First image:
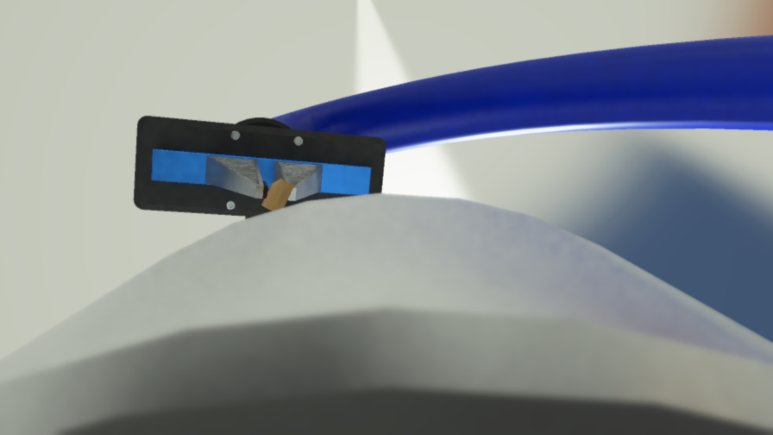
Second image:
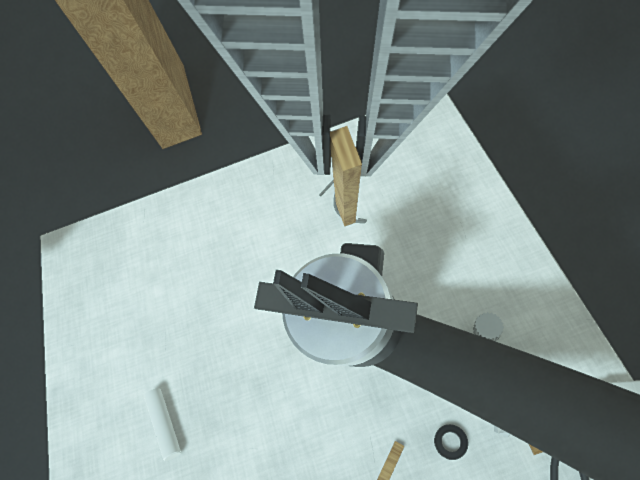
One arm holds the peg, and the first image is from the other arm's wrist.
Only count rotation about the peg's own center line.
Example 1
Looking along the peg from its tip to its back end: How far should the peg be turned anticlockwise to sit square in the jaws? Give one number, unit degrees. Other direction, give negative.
+22

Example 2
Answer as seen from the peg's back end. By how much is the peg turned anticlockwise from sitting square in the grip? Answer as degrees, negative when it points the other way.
+22

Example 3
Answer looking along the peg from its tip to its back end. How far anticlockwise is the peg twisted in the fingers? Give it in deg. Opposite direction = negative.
-22

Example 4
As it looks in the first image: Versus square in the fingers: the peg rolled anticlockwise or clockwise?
Clockwise
